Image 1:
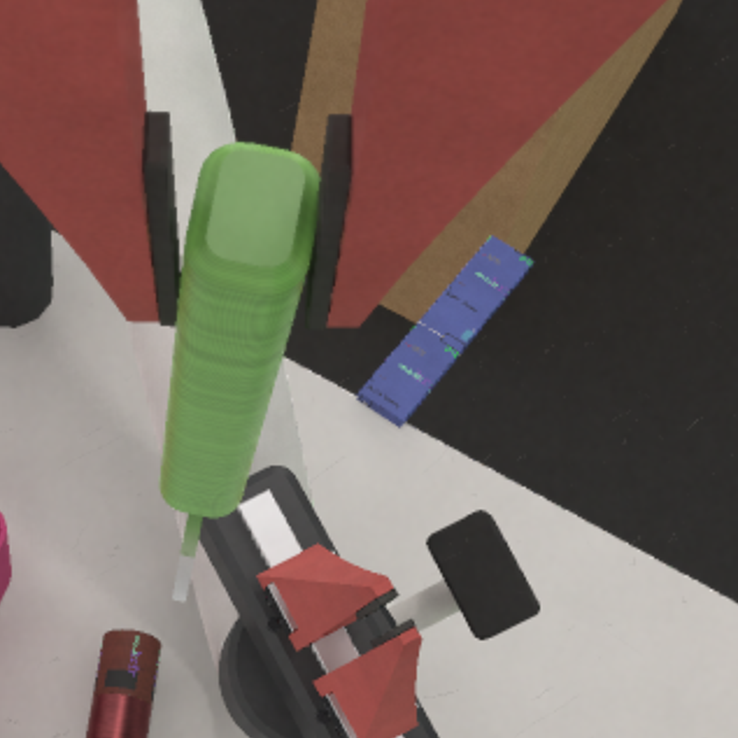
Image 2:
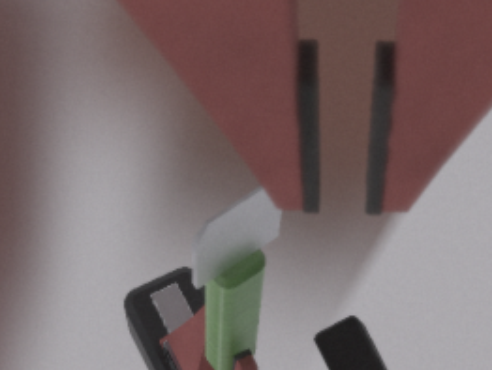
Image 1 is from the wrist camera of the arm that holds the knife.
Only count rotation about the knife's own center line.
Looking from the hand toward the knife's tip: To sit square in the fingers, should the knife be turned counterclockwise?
Yes
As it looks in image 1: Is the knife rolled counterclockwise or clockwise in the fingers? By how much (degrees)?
Clockwise, 9 deg
